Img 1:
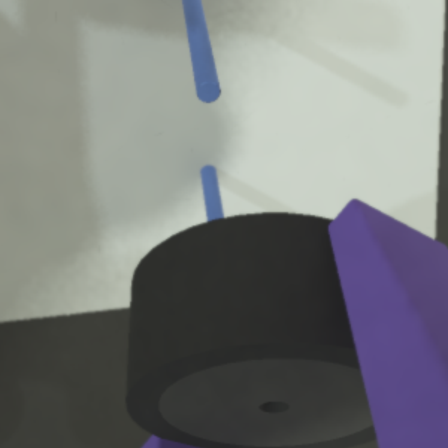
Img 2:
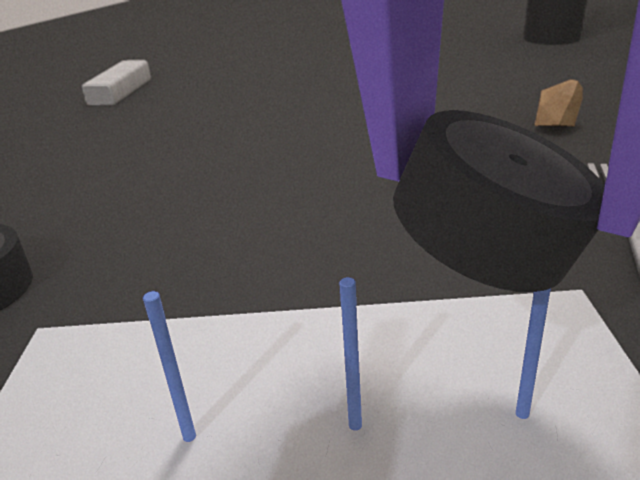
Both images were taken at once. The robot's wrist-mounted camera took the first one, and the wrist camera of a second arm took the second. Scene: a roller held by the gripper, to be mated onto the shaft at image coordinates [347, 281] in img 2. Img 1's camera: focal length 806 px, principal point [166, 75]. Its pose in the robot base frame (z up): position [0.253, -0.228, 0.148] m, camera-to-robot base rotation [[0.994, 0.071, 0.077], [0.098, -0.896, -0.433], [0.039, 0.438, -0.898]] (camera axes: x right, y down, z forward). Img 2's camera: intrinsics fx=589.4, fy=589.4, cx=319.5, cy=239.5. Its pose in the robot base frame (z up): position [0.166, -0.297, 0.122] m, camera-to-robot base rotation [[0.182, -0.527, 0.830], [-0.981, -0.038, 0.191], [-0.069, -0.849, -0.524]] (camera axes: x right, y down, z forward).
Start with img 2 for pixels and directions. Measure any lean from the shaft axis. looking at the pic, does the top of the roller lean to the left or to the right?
right
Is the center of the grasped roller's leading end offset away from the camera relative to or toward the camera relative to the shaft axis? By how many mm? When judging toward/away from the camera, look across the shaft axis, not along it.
away, 9.9 mm
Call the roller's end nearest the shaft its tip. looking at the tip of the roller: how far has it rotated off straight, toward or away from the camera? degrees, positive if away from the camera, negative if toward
+2°
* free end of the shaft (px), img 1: [208, 92]
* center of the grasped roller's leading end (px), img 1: [265, 282]
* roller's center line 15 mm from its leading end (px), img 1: [272, 384]
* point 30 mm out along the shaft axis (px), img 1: [232, 221]
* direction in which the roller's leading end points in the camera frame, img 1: [0.01, -0.74, 0.68]
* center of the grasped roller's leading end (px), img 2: [477, 230]
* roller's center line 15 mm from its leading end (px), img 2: [510, 172]
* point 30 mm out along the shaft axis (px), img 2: [340, 152]
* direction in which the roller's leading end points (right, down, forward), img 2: [-0.29, 0.77, 0.57]
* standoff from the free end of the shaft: 7.3 mm
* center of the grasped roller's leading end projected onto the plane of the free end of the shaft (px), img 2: [475, 258]
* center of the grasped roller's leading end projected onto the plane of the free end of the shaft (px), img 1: [258, 251]
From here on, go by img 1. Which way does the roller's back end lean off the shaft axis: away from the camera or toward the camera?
away
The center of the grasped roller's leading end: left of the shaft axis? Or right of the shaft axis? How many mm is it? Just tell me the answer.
right, 2.4 mm
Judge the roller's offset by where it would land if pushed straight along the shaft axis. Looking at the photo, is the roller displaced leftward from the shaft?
No
